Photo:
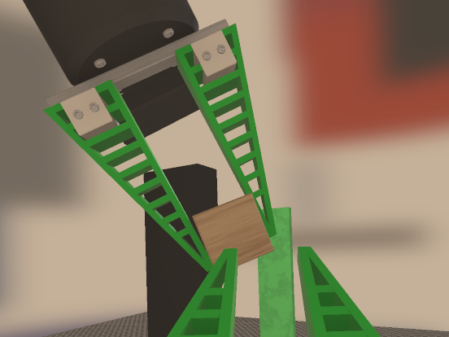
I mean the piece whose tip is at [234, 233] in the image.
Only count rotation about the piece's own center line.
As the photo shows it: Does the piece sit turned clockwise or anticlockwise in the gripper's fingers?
clockwise

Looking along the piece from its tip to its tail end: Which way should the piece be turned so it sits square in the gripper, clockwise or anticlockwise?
anticlockwise
